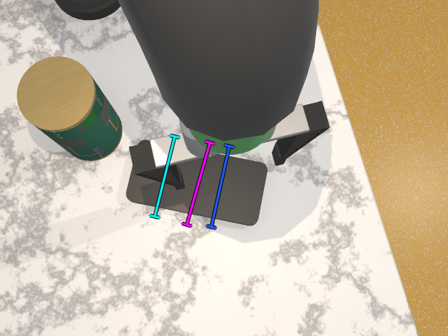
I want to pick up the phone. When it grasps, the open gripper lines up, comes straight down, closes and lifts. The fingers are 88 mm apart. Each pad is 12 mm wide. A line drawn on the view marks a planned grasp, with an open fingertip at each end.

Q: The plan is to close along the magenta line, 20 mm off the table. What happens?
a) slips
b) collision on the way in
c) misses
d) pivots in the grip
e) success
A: c
